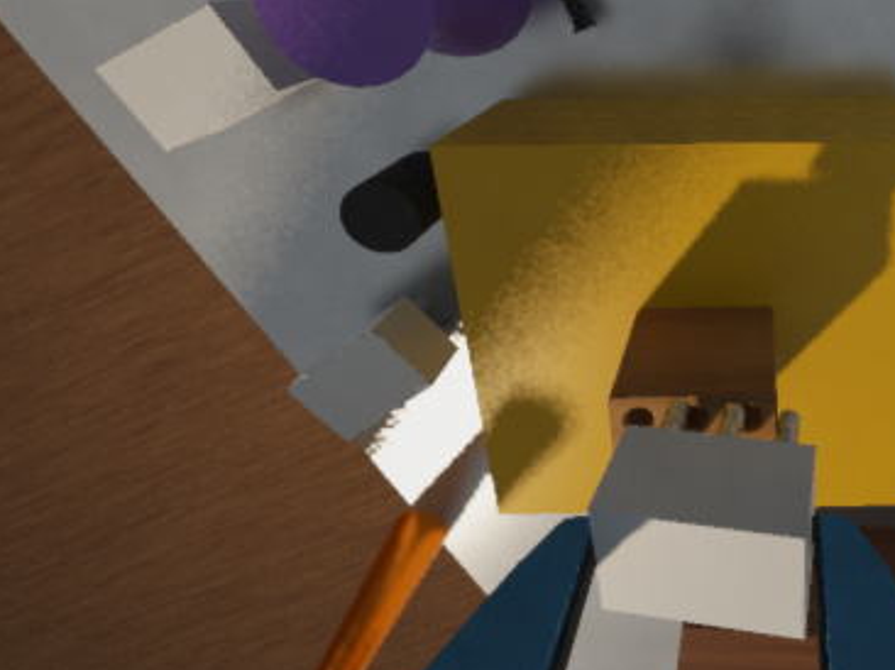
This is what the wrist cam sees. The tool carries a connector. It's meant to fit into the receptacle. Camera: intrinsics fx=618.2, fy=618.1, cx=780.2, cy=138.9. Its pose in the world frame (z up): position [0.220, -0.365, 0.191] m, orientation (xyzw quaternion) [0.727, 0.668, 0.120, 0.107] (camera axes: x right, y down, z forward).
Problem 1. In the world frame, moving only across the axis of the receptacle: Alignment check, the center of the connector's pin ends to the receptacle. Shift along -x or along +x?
+x

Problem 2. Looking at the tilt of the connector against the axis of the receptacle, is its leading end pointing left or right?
Right

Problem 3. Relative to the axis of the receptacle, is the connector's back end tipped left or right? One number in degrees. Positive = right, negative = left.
-9

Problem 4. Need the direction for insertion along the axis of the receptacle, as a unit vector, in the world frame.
[0.00, 0.00, -1.00]

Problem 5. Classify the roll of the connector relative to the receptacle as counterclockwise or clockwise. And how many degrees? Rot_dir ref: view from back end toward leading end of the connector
0°

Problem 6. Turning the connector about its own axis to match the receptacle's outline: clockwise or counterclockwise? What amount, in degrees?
0°

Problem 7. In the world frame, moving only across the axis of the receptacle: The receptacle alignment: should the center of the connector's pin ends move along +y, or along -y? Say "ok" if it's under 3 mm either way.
-y

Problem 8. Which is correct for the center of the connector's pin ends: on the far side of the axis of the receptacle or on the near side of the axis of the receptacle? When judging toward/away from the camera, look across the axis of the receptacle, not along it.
Near side

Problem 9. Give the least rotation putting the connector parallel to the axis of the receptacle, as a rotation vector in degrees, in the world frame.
[-10, -1, 0]

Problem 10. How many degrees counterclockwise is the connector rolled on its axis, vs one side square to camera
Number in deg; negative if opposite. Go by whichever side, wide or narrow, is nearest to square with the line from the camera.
13

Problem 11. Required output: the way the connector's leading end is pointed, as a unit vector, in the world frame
[-0.02, 0.17, -0.99]

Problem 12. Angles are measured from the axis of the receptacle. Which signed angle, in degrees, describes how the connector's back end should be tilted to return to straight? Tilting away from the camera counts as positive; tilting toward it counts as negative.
-3°

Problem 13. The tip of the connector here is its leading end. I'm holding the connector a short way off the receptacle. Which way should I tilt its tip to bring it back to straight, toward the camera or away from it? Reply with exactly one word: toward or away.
away
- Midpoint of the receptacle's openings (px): (694, 441)
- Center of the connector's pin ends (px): (734, 433)
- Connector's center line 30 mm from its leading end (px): (699, 571)
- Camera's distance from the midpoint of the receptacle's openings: 15.7 cm
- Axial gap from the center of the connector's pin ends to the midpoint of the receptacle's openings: 4 mm
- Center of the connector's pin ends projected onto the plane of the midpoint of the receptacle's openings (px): (735, 418)
